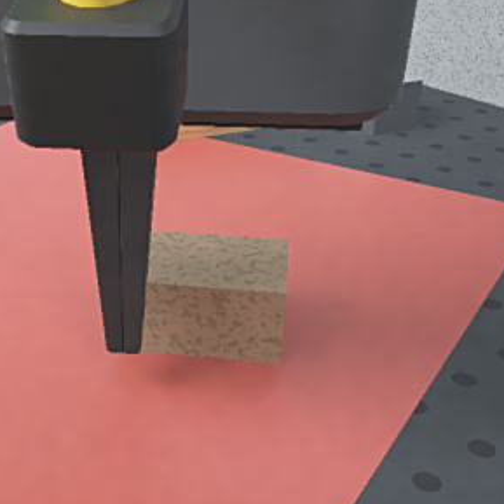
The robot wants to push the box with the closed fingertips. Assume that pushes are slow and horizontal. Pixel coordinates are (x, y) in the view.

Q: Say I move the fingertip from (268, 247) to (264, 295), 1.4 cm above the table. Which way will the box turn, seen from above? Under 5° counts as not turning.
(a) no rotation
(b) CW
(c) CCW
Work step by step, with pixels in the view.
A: In the view, it goes mostly down.
The center of mass is at (204, 293).
The push's line passes right of the center of mass.
Pushing down, right of the center of mass, turns it clockwise.
Answer: b
